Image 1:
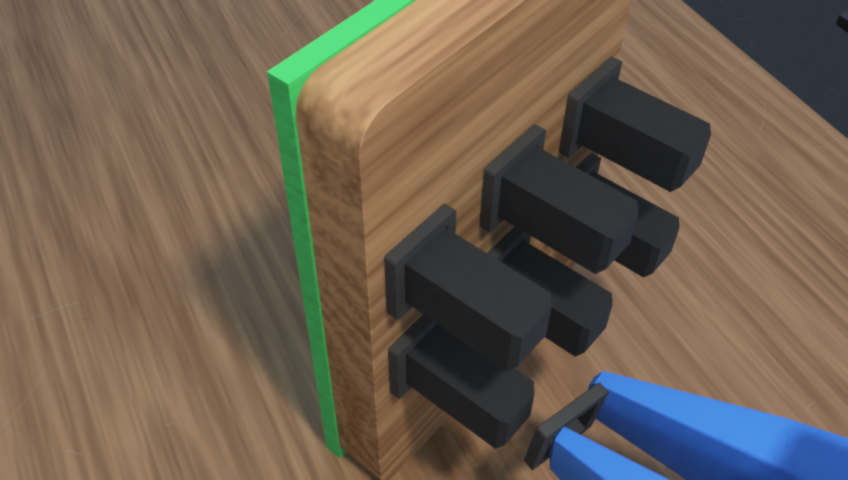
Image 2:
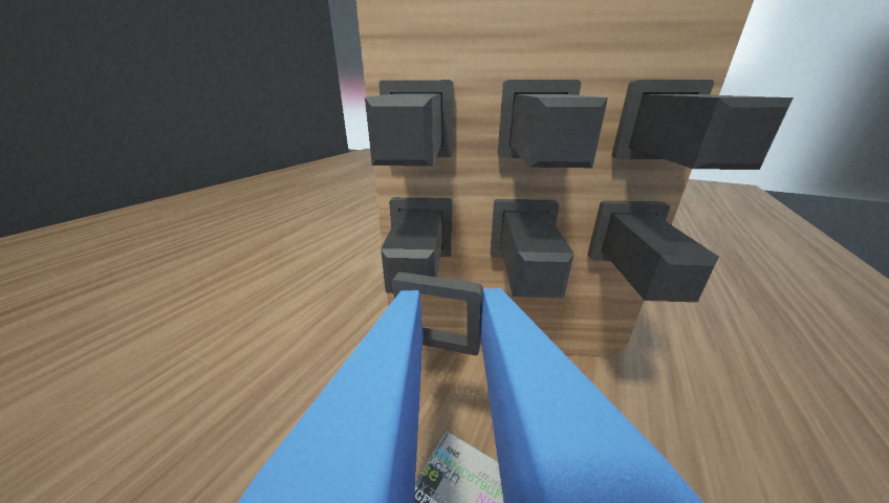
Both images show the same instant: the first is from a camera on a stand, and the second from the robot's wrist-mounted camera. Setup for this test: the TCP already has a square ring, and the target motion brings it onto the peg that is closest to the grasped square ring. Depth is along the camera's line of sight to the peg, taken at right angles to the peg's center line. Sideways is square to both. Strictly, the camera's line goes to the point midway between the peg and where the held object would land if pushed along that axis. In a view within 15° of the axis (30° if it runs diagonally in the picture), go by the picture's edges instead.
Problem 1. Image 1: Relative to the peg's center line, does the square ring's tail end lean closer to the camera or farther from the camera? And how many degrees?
closer, 1 degree
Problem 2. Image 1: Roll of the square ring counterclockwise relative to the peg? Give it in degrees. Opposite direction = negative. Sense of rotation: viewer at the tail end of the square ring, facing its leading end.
1
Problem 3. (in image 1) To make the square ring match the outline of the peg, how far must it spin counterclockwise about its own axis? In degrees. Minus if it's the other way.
-1
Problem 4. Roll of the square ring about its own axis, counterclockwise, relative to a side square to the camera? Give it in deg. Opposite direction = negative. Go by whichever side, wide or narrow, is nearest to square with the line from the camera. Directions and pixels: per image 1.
-25
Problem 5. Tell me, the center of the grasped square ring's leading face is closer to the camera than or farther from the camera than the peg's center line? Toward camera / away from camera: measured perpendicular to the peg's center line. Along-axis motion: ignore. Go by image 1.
farther
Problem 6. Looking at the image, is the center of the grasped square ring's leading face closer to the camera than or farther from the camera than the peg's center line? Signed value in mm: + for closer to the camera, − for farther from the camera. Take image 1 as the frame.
-11
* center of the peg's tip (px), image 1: [519, 419]
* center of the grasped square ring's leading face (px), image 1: [560, 421]
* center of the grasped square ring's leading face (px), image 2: [440, 309]
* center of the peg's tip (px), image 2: [407, 275]
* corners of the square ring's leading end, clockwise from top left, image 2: [396, 270], [483, 283], [480, 346], [405, 331]
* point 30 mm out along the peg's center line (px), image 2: [388, 344]
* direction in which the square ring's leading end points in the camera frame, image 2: [0.27, -0.54, 0.80]
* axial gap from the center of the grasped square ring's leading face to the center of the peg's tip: 8 mm
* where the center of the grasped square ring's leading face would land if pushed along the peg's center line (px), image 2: [442, 294]
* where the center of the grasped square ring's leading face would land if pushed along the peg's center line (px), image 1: [538, 406]
